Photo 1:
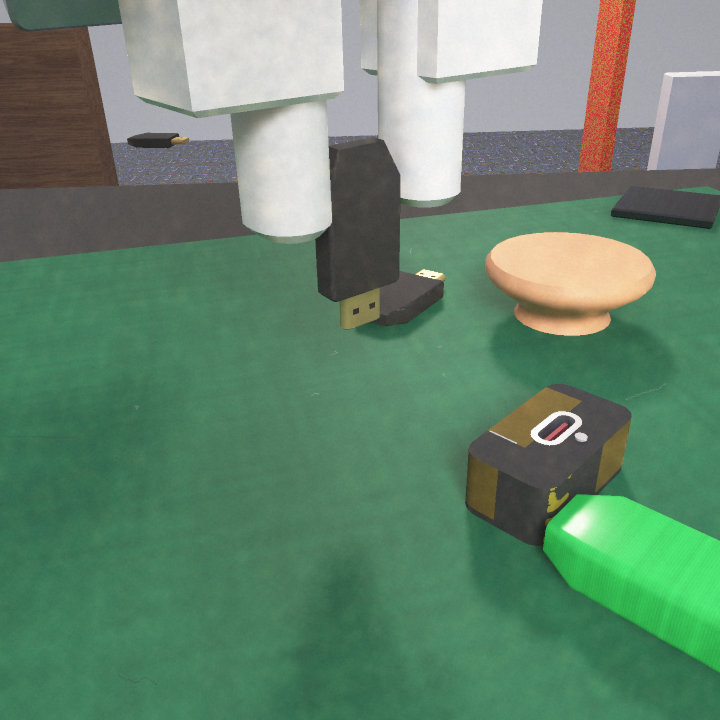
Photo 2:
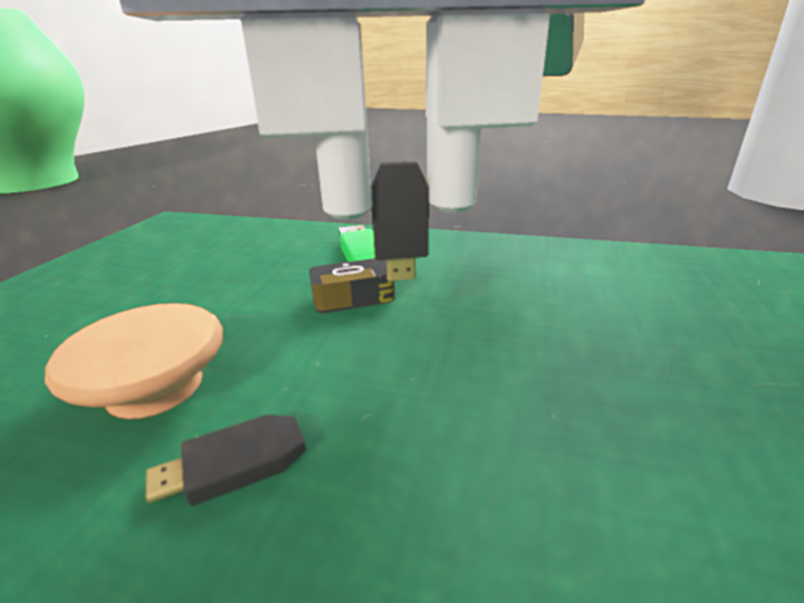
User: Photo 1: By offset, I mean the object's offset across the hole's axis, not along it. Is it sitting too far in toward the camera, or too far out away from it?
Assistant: Too far out away from it
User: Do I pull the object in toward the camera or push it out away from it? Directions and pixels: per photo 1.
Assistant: Pull it in toward the camera, 13 mm.
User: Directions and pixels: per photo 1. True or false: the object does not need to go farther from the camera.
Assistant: True
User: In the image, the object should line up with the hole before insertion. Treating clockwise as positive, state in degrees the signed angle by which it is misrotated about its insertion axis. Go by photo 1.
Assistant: +9.0°
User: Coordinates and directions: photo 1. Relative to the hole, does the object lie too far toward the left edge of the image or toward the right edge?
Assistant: It lies too far toward the left edge.
